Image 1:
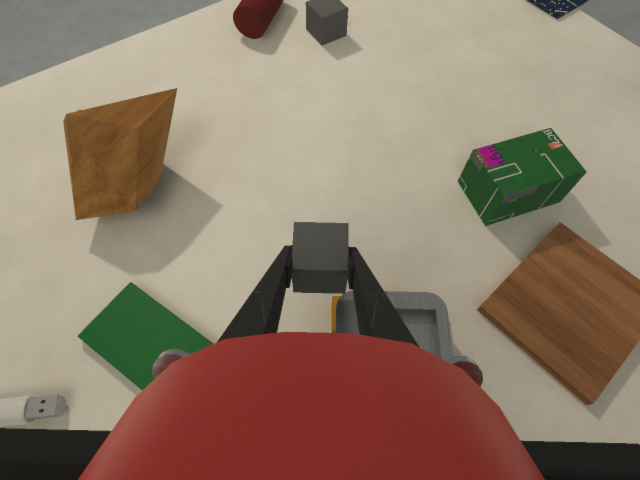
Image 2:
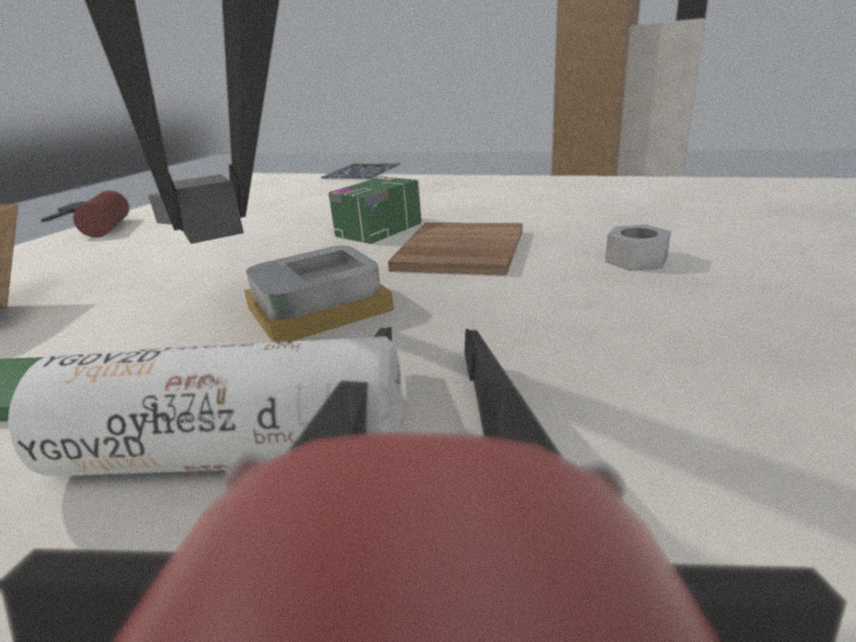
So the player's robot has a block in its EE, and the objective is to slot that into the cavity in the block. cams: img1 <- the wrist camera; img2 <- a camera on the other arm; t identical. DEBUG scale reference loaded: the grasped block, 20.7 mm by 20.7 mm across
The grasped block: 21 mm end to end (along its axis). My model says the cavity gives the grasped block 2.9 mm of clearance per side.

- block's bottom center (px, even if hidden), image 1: (319, 270)
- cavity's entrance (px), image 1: (407, 339)
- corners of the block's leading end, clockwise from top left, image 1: (297, 248), (343, 249), (343, 293), (294, 291)
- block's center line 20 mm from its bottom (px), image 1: (320, 247)
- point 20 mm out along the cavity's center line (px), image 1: (417, 324)
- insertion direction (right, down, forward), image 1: [-0.01, 0.48, 0.88]
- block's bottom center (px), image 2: (213, 233)
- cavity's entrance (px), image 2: (324, 264)
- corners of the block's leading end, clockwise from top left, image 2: (184, 233), (232, 223), (242, 233), (191, 244)
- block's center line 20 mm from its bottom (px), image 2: (200, 184)
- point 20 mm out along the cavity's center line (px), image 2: (316, 217)
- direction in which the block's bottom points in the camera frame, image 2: [0.07, 0.89, 0.44]
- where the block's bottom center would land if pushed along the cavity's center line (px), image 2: (223, 270)
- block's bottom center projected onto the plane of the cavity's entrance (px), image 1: (319, 285)
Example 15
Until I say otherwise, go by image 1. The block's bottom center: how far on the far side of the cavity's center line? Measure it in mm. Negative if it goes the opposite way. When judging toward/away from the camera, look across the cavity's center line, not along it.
11.5
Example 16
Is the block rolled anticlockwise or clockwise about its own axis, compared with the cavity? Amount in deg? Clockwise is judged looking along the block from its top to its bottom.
0°
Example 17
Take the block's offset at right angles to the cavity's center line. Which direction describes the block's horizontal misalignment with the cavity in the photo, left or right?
Left
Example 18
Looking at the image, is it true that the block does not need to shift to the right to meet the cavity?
No
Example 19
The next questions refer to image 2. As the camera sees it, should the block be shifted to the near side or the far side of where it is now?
the near side
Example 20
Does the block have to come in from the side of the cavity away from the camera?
Yes
